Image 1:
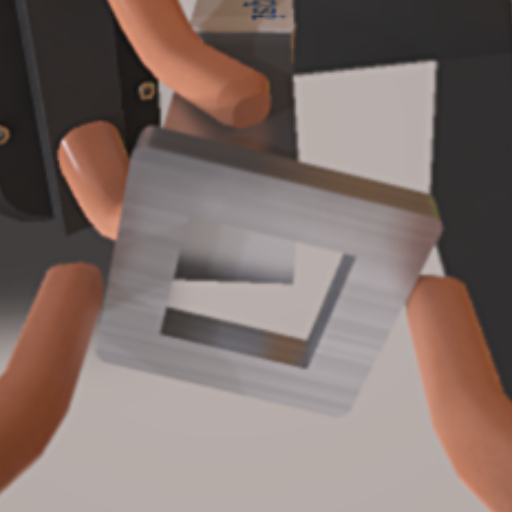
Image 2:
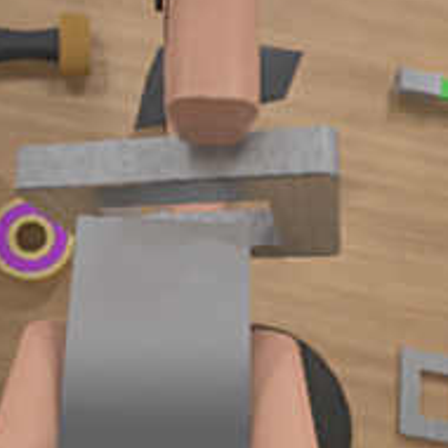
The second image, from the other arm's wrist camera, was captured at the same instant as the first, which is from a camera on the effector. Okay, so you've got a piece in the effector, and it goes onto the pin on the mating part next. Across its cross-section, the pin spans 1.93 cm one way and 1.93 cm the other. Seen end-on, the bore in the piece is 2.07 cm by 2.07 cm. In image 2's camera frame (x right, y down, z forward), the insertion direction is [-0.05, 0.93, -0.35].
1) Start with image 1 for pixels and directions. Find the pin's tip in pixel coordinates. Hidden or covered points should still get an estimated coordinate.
(225, 229)
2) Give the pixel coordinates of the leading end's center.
(254, 270)
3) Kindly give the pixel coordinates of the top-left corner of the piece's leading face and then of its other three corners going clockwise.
(143, 121), (438, 194), (343, 388), (103, 331)
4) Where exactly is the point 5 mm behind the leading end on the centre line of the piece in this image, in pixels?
(252, 295)
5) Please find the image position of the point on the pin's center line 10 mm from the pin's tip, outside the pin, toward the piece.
(220, 279)
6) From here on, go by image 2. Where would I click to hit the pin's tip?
(163, 243)
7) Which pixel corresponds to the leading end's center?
(195, 228)
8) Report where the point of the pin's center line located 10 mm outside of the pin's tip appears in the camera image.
(166, 169)
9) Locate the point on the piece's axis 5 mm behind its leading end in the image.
(196, 192)
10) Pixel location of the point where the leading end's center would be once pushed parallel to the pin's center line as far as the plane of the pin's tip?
(195, 253)
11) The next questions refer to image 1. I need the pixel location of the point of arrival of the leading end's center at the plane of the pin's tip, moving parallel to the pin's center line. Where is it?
(255, 253)
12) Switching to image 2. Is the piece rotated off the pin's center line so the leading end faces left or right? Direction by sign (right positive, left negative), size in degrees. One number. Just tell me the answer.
1
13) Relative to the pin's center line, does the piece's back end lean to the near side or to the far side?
near side
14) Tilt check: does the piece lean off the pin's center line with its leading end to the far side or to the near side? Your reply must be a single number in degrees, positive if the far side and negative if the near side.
2
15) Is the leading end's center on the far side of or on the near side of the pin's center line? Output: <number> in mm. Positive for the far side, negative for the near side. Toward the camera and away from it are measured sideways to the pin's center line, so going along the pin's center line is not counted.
4
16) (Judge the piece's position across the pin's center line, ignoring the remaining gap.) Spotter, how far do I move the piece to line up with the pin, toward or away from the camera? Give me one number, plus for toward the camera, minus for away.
+4 mm
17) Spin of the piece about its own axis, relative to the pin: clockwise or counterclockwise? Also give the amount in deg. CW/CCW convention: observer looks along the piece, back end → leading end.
14 degrees clockwise
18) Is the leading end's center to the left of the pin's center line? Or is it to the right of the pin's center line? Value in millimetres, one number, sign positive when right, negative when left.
4
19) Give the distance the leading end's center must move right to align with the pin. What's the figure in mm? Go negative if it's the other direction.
-4
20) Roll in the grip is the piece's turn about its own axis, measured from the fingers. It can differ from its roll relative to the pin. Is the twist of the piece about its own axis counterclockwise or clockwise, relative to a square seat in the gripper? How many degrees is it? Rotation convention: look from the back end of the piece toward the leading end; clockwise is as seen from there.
14 degrees clockwise
